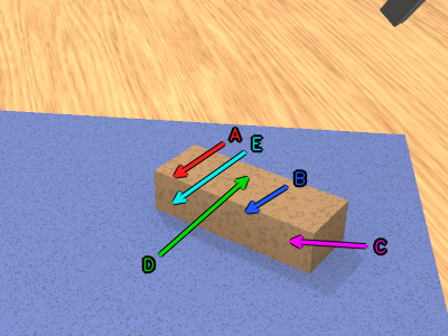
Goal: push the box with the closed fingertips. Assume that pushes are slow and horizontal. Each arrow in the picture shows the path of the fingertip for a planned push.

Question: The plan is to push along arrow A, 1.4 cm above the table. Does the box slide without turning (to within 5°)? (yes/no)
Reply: no
